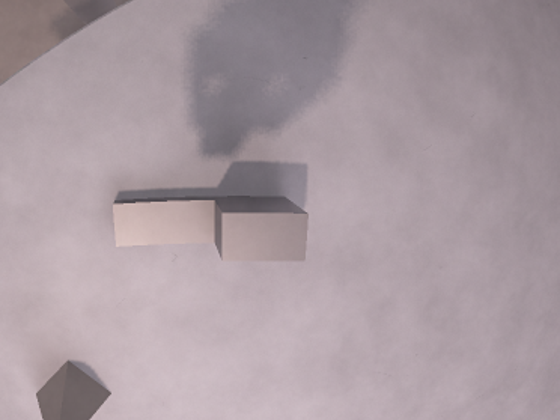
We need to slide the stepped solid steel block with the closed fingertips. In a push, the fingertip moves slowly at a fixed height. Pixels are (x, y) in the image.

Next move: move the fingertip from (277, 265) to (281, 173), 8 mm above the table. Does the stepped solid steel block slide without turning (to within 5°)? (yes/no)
no
